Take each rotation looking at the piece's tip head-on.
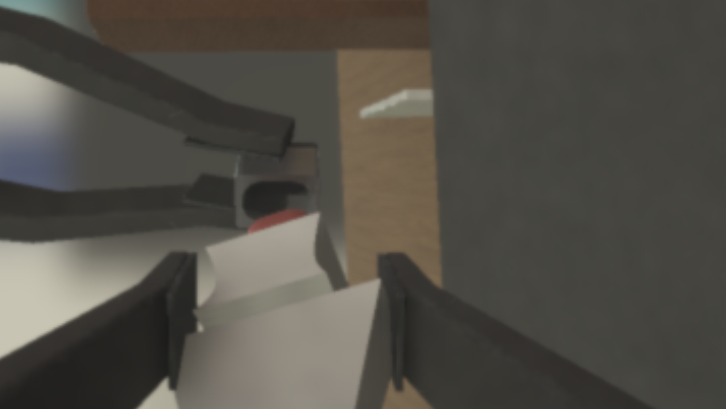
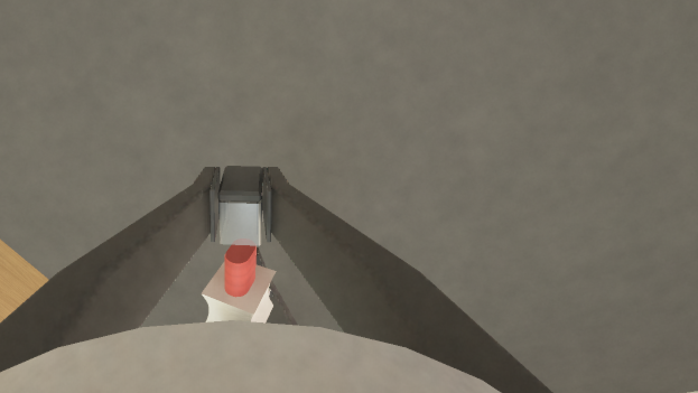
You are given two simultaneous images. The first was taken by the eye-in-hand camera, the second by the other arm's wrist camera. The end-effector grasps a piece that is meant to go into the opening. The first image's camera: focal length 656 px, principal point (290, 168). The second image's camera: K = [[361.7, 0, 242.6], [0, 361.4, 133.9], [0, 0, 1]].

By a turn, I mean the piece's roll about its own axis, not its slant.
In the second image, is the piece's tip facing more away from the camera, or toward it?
toward
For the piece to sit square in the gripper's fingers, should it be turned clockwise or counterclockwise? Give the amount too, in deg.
counterclockwise, 20 degrees
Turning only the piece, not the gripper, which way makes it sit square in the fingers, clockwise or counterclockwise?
counterclockwise
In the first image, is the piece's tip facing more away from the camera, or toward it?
away
